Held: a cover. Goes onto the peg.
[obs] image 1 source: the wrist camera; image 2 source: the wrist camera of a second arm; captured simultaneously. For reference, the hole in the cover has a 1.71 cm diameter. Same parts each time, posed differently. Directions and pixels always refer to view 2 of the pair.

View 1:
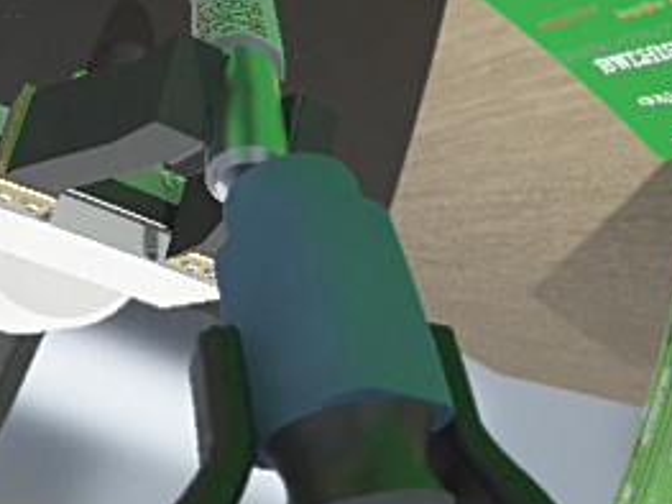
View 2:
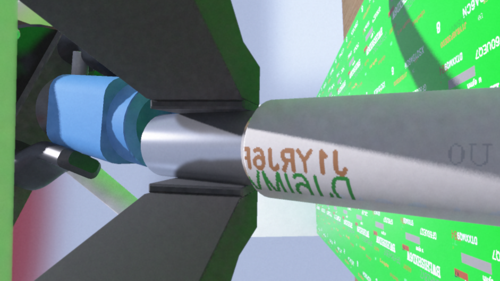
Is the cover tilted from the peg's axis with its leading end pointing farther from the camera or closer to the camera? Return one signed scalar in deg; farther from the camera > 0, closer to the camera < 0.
-4
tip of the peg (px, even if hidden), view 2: [161, 144]
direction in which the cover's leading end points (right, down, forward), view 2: [0.74, 0.12, -0.66]

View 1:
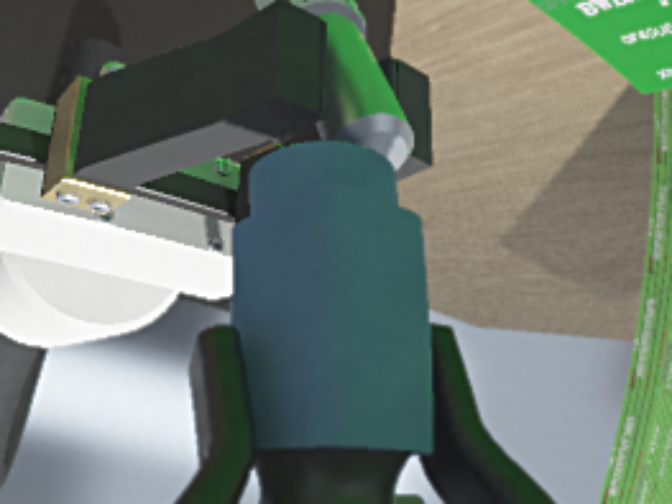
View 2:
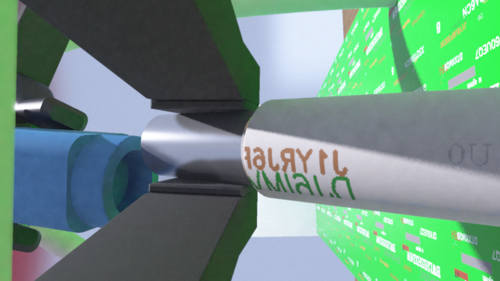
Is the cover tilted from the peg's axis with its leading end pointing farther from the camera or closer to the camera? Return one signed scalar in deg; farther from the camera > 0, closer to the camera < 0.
20
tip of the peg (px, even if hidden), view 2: [161, 144]
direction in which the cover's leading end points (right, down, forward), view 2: [0.95, 0.06, -0.31]

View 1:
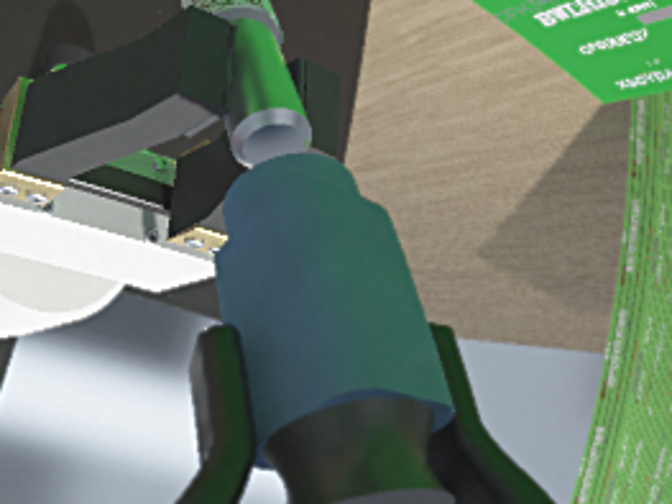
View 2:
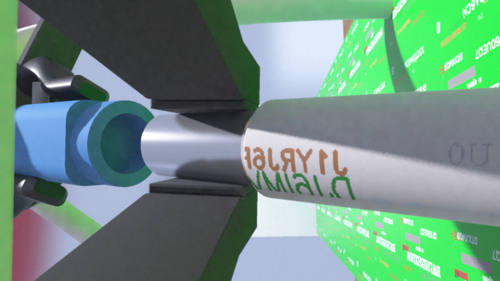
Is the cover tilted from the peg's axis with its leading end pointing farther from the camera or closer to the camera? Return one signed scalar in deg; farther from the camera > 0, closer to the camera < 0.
0
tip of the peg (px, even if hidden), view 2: [161, 144]
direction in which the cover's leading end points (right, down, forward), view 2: [0.79, 0.01, -0.62]

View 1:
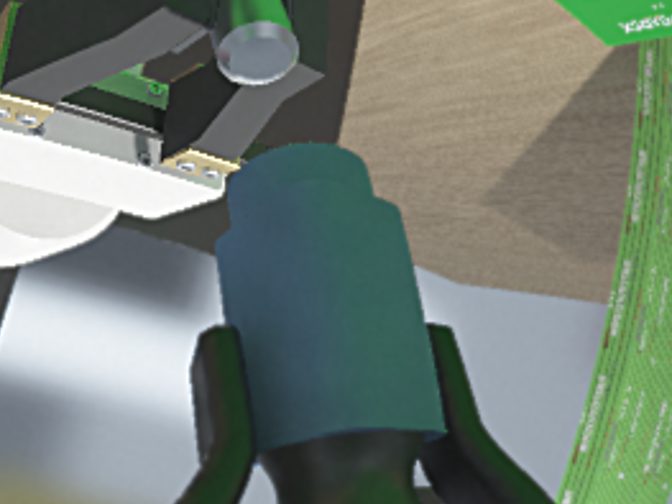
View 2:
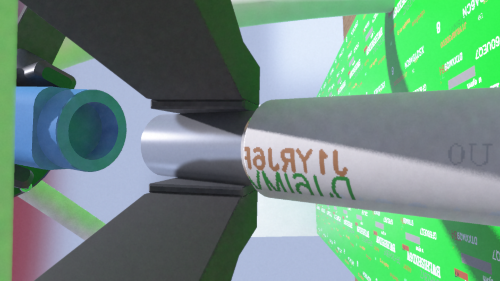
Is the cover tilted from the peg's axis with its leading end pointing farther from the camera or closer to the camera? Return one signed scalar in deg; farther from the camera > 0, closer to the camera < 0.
7
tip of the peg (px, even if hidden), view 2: [161, 144]
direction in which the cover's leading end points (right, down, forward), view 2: [0.85, 0.07, -0.52]

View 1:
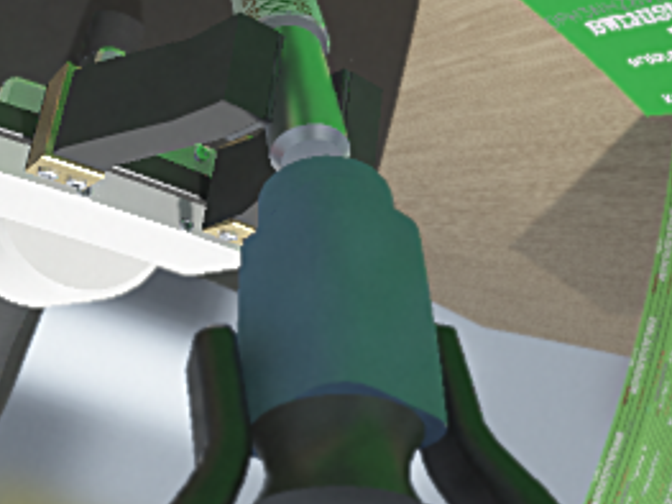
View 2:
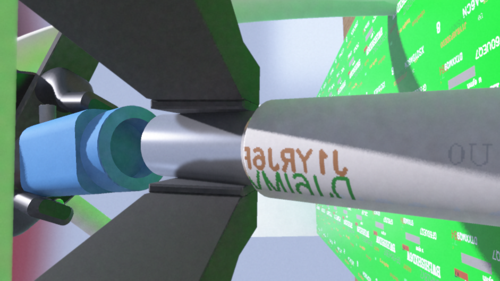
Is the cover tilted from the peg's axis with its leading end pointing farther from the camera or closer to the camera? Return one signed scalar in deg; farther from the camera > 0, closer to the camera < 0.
-1
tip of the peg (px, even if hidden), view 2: [161, 144]
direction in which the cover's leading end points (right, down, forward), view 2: [0.78, -0.11, -0.62]

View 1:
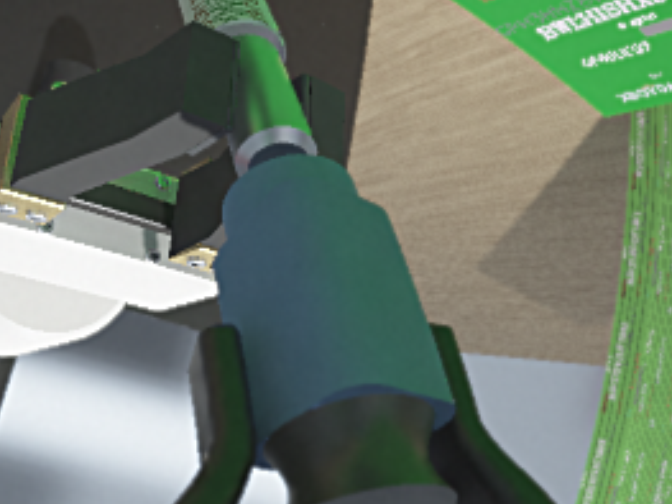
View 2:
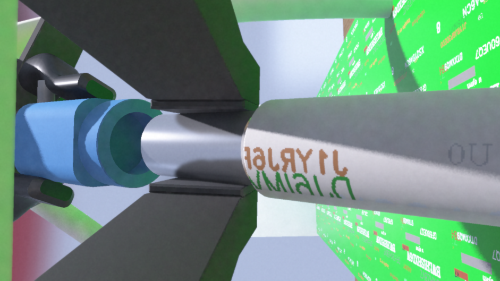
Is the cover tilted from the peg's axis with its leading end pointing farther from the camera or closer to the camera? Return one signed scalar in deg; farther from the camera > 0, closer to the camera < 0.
0
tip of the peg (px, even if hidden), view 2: [161, 144]
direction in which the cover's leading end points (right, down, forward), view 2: [0.79, 0.01, -0.62]
